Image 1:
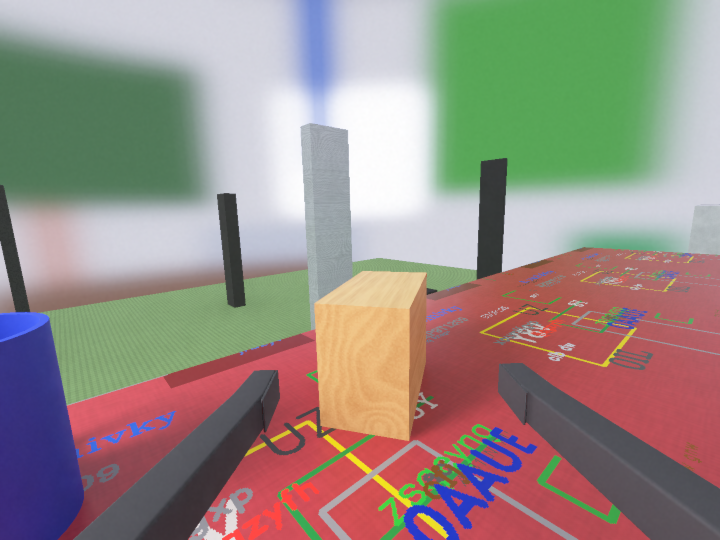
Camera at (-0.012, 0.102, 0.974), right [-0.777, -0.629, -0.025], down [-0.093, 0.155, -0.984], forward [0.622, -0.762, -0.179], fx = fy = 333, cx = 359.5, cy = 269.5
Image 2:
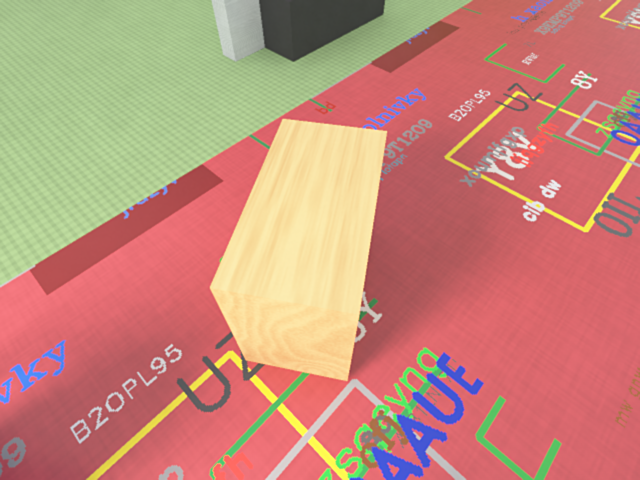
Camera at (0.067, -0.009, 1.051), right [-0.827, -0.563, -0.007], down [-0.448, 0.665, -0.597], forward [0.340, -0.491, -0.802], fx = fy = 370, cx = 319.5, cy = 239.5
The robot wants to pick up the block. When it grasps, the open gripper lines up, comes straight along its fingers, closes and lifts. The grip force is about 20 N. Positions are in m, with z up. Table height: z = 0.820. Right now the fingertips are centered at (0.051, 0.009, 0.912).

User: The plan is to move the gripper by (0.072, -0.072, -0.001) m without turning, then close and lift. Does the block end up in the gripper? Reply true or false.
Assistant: false

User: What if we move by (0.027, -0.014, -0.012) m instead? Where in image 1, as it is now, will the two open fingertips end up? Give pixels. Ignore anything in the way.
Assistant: (268, 377) and (444, 372)

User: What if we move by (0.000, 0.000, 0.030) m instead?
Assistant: (273, 305) and (502, 299)

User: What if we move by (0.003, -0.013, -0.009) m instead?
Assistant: (301, 389) and (499, 384)

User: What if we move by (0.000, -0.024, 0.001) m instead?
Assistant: (326, 358) and (516, 353)
